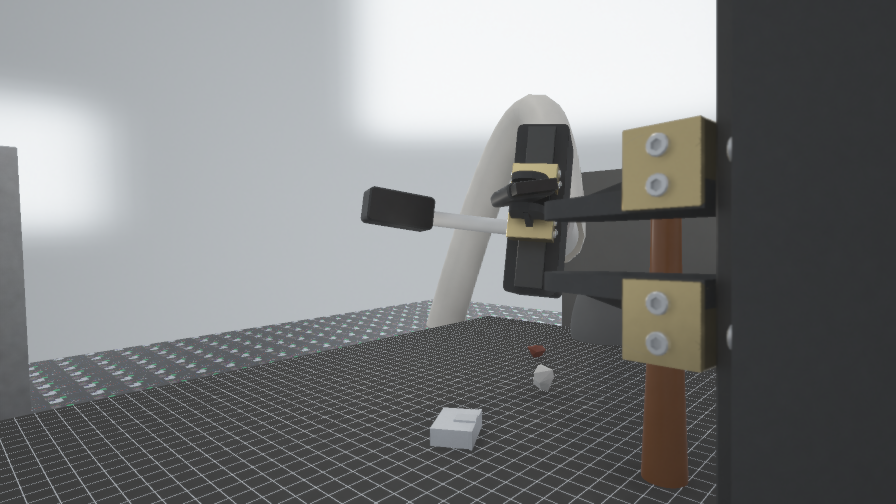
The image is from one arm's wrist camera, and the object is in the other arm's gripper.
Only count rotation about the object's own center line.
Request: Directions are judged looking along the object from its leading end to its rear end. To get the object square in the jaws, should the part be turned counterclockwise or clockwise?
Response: clockwise
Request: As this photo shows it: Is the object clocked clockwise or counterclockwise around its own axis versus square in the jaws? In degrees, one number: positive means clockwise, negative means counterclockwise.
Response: -16
